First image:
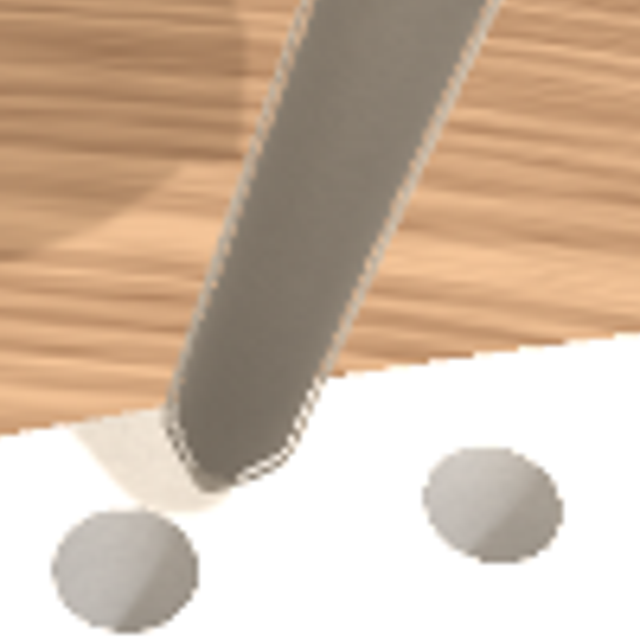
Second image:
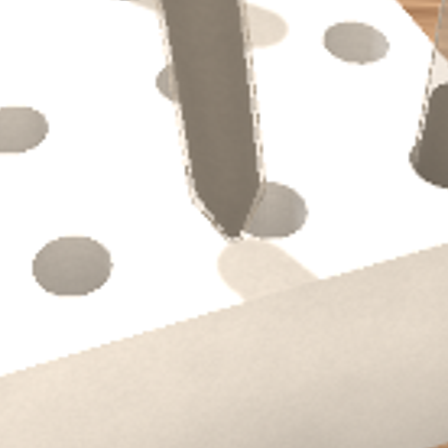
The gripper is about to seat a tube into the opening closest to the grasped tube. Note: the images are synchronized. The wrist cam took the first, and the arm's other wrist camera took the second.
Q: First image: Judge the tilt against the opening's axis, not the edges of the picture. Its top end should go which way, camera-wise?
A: Away from the camera.
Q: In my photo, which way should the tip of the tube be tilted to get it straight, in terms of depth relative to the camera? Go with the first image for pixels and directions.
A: Toward the camera
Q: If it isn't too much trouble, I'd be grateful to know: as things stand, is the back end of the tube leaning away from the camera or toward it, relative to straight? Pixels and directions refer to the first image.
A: Toward
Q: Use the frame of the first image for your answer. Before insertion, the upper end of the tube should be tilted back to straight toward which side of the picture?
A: Left
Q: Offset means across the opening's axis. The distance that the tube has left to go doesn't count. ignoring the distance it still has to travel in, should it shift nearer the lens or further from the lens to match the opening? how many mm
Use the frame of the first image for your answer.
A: nearer the lens, 7 mm
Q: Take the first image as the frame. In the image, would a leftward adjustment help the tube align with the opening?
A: Yes
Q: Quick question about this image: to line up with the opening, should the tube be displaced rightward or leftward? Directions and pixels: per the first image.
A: It should be displaced leftward.
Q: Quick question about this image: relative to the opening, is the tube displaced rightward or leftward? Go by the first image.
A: It's displaced rightward.
